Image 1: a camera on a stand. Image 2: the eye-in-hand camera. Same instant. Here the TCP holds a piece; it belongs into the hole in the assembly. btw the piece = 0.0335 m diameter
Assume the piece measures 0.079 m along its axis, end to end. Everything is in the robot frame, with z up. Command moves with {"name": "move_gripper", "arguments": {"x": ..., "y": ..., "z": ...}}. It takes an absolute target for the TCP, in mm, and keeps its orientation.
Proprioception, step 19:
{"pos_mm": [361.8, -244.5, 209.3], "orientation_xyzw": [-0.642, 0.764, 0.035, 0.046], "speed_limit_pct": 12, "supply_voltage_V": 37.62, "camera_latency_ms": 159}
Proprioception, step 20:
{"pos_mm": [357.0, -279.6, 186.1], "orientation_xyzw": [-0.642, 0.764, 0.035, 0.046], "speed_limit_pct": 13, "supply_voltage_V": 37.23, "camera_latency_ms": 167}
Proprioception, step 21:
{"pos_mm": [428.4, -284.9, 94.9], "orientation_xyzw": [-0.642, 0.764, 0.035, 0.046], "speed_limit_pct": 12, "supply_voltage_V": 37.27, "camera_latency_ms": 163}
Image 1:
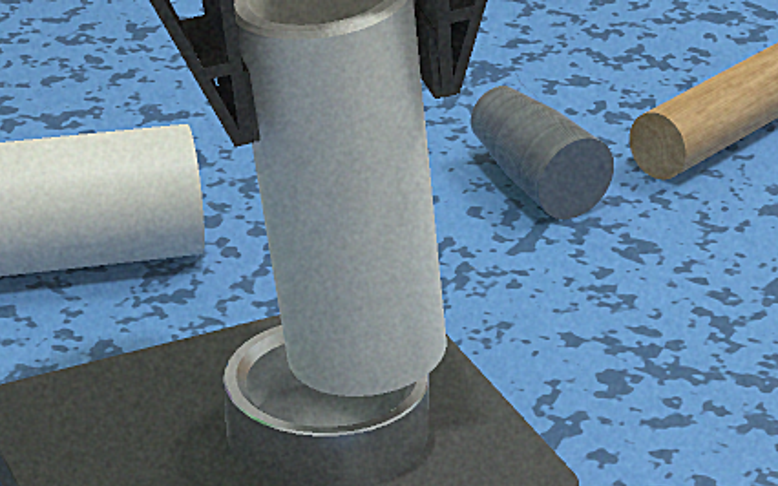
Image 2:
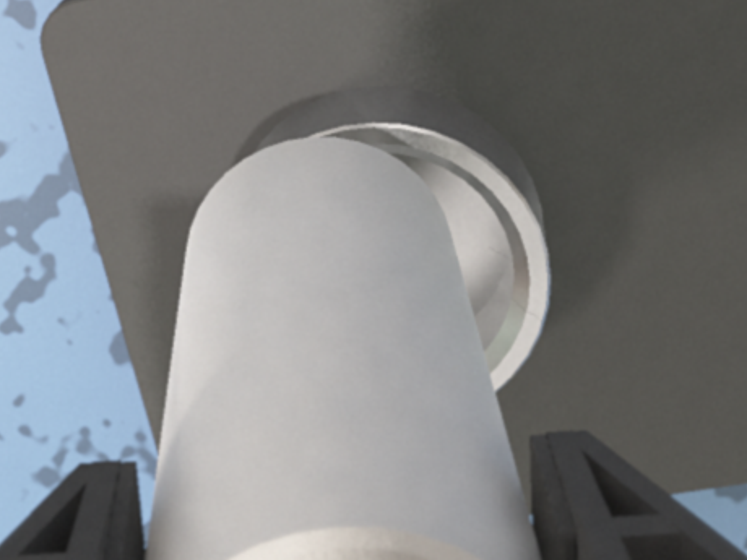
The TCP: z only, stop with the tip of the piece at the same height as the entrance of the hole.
{"name": "move_gripper", "arguments": {"x": 428.4, "y": -284.9, "z": 84.7}}
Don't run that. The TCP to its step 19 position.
{"name": "move_gripper", "arguments": {"x": 361.8, "y": -244.5, "z": 209.3}}
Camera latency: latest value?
163 ms
